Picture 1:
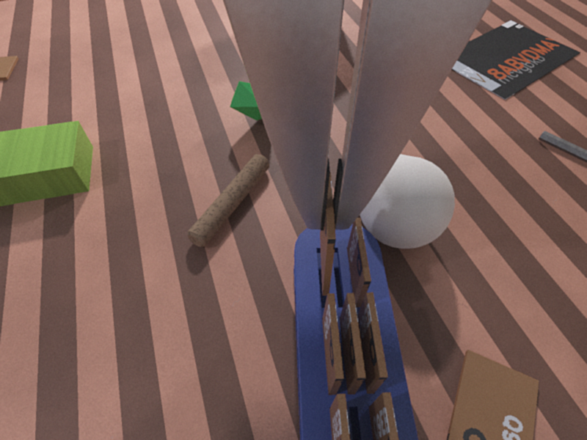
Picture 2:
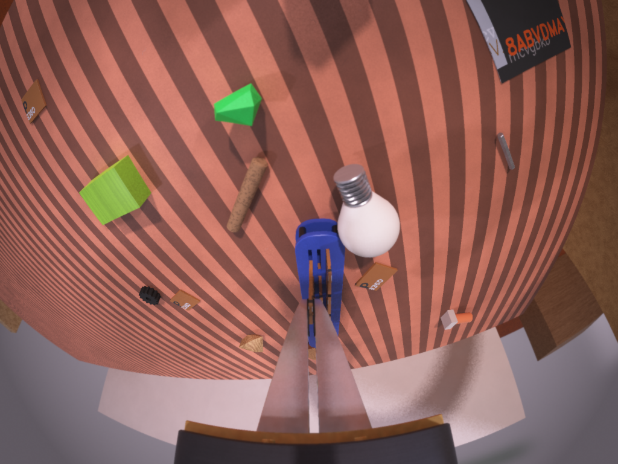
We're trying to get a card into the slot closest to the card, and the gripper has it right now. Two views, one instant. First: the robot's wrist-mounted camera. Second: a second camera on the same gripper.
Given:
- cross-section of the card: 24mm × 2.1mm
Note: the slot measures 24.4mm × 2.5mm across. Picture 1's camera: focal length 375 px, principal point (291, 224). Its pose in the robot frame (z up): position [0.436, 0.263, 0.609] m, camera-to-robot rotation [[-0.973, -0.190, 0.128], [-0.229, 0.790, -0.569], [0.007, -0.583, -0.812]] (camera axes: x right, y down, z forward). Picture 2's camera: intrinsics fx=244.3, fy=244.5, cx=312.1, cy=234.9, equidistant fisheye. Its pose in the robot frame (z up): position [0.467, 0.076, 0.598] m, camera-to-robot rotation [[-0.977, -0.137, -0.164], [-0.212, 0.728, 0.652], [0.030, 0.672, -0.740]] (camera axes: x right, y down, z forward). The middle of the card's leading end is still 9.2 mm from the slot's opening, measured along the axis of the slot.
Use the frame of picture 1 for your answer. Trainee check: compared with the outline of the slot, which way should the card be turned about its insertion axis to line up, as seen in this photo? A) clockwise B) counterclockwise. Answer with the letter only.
B
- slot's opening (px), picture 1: (322, 276)
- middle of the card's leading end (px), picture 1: (324, 263)
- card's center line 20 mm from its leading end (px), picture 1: (327, 228)
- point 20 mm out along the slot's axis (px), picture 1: (326, 246)
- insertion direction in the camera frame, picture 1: [-0.01, 0.58, 0.81]
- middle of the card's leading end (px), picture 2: (311, 272)
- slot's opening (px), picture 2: (310, 262)
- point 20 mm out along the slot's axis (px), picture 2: (311, 285)
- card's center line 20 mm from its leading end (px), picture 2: (310, 297)
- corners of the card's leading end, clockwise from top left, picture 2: (309, 260), (312, 260), (312, 284), (309, 284)
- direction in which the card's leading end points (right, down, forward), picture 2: [0.00, -0.65, 0.76]
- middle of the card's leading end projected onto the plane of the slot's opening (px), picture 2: (310, 262)
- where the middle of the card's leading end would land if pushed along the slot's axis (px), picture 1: (322, 276)
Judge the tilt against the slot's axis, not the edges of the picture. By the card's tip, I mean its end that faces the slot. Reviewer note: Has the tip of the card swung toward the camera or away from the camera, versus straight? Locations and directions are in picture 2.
The tip has swung 2° away from the camera.
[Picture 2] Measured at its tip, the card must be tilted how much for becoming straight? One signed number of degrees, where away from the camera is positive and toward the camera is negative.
-2°
